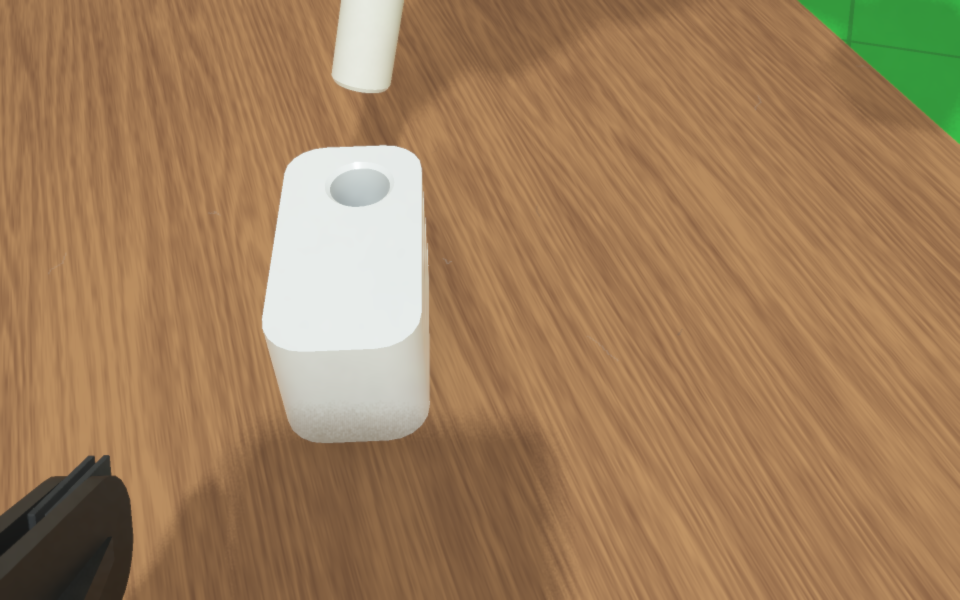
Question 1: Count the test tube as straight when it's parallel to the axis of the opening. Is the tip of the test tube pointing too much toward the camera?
Yes
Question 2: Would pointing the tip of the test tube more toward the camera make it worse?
Yes
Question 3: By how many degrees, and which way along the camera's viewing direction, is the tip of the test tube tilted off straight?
15° toward the camera
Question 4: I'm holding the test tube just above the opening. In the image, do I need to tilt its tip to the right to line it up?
Yes
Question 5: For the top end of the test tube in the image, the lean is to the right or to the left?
right
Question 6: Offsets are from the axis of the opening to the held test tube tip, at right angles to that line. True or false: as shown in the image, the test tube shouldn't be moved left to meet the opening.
False
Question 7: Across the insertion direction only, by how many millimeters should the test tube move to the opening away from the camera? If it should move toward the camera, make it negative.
+2.8 mm
